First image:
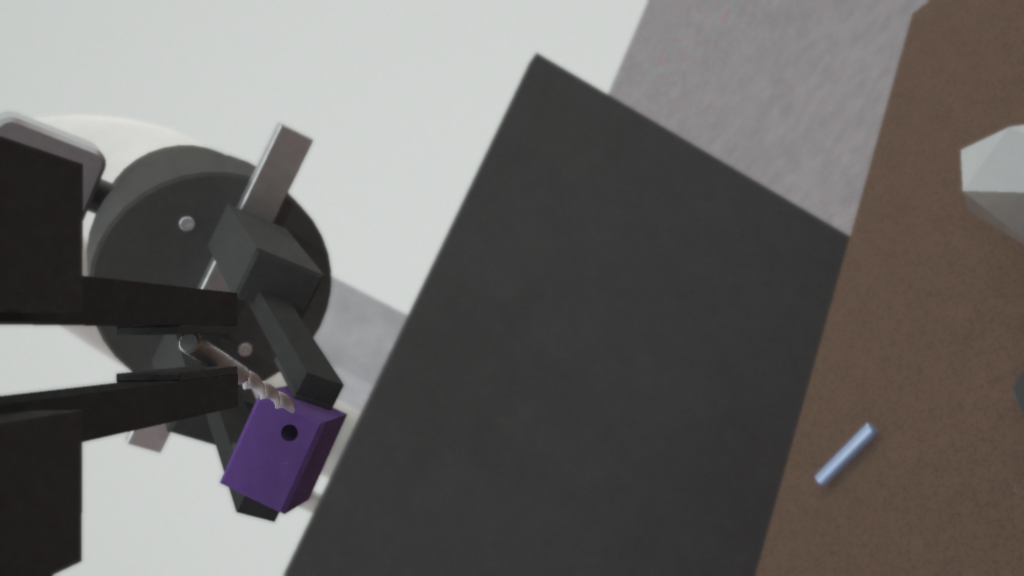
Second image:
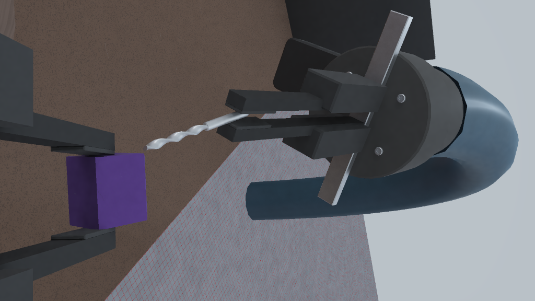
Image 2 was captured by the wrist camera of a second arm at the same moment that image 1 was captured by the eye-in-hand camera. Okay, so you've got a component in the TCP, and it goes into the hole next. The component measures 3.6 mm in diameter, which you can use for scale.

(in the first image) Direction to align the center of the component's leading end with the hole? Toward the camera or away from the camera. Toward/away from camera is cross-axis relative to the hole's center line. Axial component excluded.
away
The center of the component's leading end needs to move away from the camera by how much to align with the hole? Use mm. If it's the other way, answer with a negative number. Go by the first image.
3.9
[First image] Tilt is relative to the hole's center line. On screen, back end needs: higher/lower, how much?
Lower, 16°
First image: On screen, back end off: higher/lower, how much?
Higher, 16°
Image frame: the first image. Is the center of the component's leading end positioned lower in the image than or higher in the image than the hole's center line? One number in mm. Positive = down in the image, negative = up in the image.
-5.4
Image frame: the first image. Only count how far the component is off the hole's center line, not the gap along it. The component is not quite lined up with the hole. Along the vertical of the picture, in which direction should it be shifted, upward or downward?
Downward
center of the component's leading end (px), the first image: (289, 406)
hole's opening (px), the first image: (289, 432)
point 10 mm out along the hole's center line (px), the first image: (274, 438)
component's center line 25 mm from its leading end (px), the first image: (245, 378)
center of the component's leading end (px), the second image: (145, 148)
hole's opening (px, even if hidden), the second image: (128, 168)
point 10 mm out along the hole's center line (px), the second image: (151, 166)
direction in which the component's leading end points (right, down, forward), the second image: [-0.69, 0.31, -0.66]
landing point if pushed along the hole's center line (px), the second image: (128, 149)
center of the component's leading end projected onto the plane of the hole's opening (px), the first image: (299, 404)
